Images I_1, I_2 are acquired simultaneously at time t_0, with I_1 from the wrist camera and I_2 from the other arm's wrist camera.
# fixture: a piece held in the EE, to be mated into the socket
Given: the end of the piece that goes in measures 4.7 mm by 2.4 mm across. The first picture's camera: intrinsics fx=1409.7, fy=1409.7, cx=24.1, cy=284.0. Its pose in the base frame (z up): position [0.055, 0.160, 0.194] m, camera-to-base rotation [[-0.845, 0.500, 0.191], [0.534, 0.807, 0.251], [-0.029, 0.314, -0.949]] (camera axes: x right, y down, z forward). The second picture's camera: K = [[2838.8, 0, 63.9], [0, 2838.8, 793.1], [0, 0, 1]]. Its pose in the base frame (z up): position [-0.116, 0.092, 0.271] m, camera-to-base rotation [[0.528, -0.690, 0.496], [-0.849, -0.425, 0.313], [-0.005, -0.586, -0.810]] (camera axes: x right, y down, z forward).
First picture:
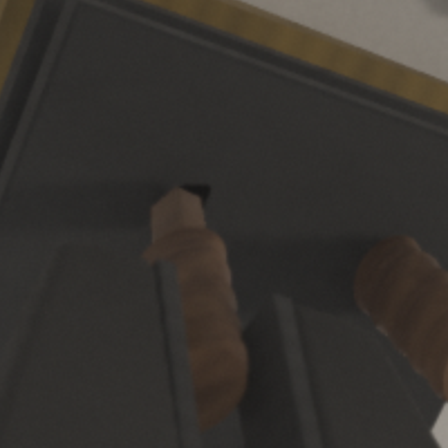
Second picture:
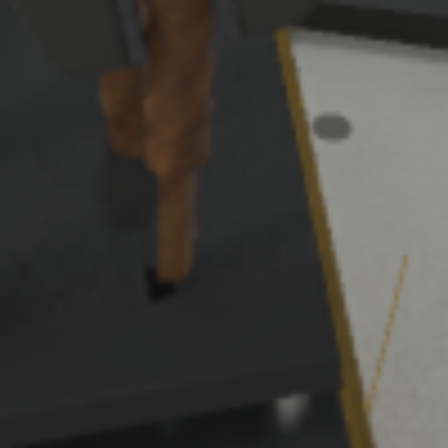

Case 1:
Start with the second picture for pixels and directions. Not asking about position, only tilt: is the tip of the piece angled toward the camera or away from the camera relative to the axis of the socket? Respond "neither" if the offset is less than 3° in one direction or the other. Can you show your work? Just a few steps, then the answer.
Tip at (177, 268)
20 mm back along its center line: (178, 96)
If it were straight, that would be at (149, 113)
The difference has a component of 13.8 px away from the camera
At about 7.26 px/mm, that's 13.8 / 7.26 = 1.9 mm
Its back end leans asin(1.9 / 20) = 5° that way, so its tip points toward the camera
Answer: toward
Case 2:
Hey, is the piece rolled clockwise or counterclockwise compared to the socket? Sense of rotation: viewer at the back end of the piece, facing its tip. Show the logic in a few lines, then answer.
Across its tip, its midline runs from (165, 266) to (189, 270)
Matched to the socket, that would run from (164, 269) to (189, 267)
So it's rolled about 25° clockwise
Answer: clockwise
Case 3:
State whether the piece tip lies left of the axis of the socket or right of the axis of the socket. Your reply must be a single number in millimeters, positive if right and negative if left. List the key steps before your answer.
Tip at (177, 268), socket at (160, 282)
Gap along the axis ≈ 1.5 mm
Pushed straight in, it lands at (179, 279)
Its miss has a component of 18.7 px right
Scale that way ≈ 10.15 px/mm
Offset = 18.7 / 10.15 = 1.8 mm
Answer: +1.8
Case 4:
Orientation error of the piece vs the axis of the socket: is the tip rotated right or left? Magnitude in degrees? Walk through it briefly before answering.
Tip at (177, 268)
20 mm back along its center line: (178, 96)
If it were straight, that would be at (149, 113)
The difference has a component of 31.6 px right
At about 10.81 px/mm, that's 31.6 / 10.81 = 2.9 mm
Its back end leans asin(2.9 / 20) = 8° that way, so its tip points left
Answer: 8° left
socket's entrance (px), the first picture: (187, 207)
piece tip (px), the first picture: (171, 206)
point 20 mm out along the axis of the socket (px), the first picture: (246, 291)
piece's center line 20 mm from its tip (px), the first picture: (183, 301)
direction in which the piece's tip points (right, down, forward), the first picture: [0.05, -0.40, 0.91]
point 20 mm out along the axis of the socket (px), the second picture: (132, 129)
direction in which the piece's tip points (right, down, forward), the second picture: [0.02, 0.66, 0.75]
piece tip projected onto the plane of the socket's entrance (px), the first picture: (168, 201)
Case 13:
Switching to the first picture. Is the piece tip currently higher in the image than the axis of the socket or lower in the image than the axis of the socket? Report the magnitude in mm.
0.6 mm higher
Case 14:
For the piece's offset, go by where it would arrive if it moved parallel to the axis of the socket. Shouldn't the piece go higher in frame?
No
